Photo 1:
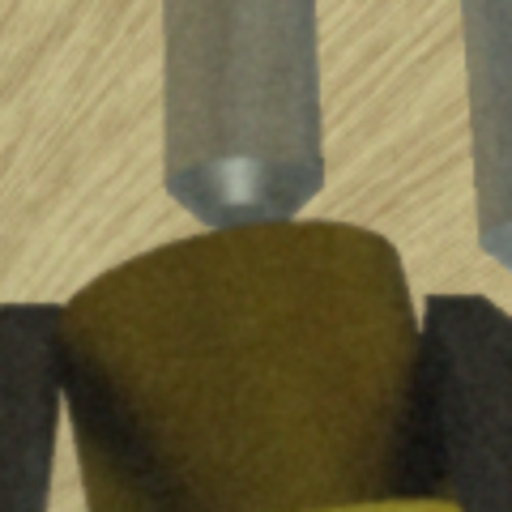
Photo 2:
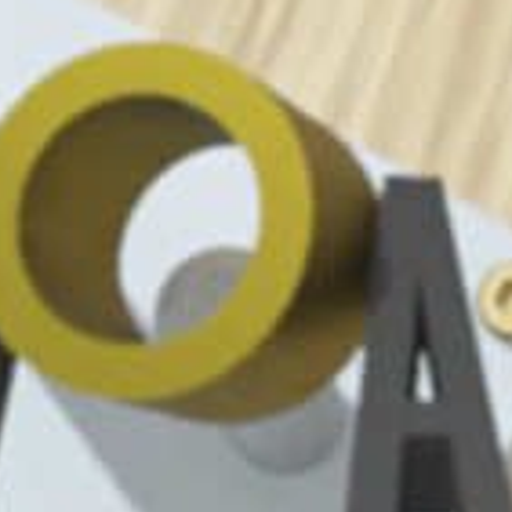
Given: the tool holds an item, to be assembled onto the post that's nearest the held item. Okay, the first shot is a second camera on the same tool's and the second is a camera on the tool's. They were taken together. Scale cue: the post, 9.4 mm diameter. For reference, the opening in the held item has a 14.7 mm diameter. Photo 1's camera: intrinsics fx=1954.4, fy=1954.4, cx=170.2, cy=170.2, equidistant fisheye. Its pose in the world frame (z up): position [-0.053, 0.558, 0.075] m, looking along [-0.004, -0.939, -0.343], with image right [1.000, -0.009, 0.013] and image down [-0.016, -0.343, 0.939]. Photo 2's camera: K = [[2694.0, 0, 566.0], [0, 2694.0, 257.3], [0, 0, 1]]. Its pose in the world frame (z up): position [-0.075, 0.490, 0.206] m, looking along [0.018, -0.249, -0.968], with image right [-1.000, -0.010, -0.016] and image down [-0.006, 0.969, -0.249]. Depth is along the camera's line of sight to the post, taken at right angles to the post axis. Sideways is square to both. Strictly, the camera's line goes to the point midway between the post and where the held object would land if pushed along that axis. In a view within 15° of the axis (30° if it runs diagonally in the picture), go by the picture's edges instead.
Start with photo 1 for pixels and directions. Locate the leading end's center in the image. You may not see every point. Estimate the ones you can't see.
(226, 297)

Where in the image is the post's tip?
(245, 217)

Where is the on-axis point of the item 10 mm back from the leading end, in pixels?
(263, 456)

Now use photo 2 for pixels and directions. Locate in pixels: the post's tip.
(220, 308)

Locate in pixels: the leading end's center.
(231, 260)

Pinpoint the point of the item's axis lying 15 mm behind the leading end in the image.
(146, 222)

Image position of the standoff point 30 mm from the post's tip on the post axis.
(141, 179)

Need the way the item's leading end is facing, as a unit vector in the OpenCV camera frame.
[0.21, 0.15, 0.97]

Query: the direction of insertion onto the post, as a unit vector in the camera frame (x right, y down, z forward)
[0.02, 0.25, 0.97]

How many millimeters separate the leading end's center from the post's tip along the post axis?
4.2 mm

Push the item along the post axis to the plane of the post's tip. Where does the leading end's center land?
(240, 277)

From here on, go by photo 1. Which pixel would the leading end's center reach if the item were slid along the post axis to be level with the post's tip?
(224, 229)

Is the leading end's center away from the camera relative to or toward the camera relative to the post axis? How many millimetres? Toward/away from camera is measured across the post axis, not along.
Away, 2.0 mm

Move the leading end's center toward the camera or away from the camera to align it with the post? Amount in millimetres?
Toward, 2.0 mm

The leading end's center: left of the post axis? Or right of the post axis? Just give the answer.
Left

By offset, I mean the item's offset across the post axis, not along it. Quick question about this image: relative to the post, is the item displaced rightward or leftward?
It's displaced leftward.

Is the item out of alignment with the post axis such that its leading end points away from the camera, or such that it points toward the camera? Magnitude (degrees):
Away, 5°

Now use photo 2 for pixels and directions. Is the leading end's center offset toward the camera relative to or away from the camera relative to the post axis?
Away

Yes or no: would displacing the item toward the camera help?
Yes
